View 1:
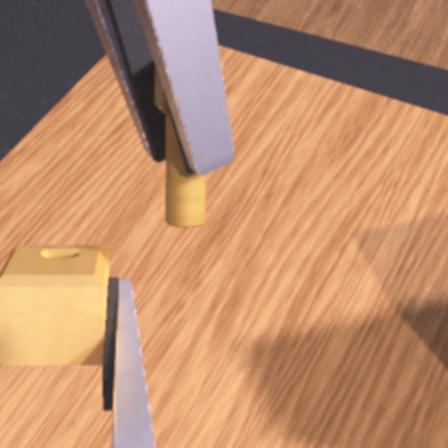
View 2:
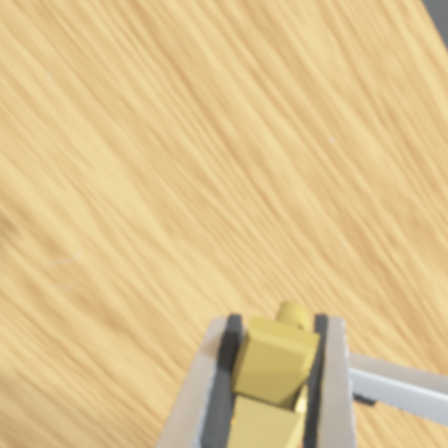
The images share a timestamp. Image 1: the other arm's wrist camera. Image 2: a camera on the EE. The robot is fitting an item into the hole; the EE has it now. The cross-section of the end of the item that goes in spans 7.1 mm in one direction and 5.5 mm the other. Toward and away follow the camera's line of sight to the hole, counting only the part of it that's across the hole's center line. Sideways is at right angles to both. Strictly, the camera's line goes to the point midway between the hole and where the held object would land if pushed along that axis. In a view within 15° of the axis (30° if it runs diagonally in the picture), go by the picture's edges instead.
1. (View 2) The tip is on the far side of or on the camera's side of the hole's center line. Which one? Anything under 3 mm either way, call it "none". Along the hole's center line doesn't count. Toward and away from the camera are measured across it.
Camera's side

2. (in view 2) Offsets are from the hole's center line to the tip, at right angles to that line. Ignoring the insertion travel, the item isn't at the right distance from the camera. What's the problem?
It's too close to the camera.

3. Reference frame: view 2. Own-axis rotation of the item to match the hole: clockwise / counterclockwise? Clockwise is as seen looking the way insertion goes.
Clockwise

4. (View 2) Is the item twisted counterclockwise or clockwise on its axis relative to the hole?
Counterclockwise

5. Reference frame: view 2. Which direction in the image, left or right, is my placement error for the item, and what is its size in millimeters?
Right, 5.7 mm

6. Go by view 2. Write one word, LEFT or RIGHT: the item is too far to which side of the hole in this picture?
RIGHT

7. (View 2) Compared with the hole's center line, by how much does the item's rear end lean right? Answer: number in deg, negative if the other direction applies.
0
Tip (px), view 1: x=185, y=223
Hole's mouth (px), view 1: x=62, y=252
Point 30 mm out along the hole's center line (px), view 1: x=56, y=86
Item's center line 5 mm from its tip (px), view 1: x=185, y=195
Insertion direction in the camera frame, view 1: [0.00, 0.95, 0.32]
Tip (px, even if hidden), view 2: x=288, y=321
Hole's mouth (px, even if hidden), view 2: x=212, y=413
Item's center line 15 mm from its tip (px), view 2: x=279, y=346
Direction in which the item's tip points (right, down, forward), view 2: [0.01, -0.26, 0.97]
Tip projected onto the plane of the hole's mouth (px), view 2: x=291, y=311
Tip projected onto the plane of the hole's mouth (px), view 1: x=184, y=260

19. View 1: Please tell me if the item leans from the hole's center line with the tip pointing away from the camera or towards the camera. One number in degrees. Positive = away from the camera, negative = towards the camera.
0

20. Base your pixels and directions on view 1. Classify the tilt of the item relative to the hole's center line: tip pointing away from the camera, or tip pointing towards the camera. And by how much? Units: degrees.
0°
